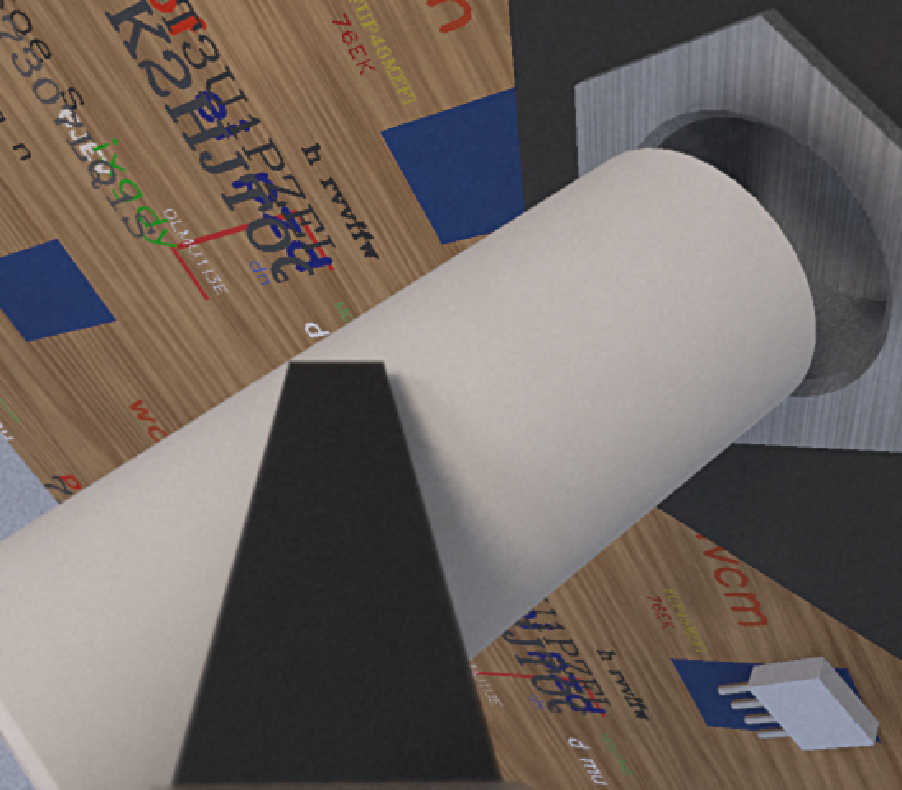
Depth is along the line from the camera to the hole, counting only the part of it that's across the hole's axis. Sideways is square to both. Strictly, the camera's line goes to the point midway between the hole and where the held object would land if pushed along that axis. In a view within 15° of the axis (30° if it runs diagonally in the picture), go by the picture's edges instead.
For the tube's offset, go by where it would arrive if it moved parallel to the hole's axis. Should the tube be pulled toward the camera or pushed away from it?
pulled
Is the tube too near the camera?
No
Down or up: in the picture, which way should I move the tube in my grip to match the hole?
down
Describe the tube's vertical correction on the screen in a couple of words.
Move it down
